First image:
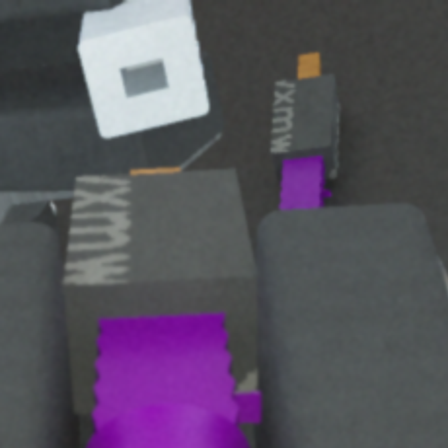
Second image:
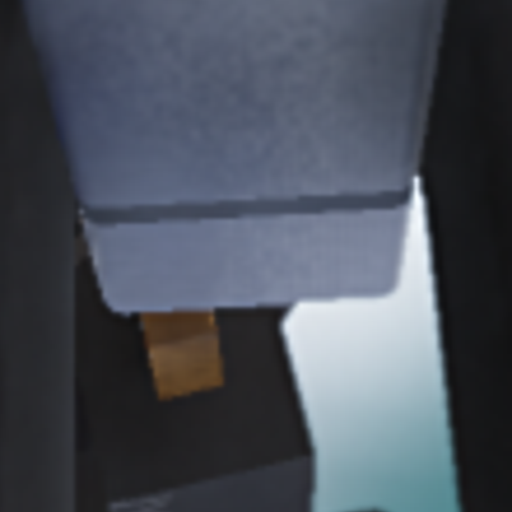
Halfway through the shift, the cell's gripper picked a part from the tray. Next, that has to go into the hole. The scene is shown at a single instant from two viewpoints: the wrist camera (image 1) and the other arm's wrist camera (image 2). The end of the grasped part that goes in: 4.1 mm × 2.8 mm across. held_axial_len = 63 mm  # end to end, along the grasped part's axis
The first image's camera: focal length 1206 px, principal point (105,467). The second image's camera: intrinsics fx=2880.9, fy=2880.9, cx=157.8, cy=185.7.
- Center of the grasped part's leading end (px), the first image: (155,184)
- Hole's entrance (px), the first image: (144,78)
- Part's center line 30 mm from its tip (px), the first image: (162,352)
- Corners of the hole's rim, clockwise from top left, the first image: (119,68), (162,57), (169,87), (126,98)
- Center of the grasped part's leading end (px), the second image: (170,292)
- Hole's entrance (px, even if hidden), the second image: (243,142)
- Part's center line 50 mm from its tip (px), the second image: (206,496)
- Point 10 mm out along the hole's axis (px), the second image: (248,220)
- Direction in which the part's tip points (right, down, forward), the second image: [-0.04, -0.26, -0.96]
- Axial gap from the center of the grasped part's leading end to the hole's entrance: 21 mm
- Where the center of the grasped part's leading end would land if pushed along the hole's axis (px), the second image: (144,145)
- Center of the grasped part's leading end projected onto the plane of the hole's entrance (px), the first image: (152,110)

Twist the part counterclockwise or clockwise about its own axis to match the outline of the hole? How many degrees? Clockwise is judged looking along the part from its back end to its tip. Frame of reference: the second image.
Counterclockwise, 11°

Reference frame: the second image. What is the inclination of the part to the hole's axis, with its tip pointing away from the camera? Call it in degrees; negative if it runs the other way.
0
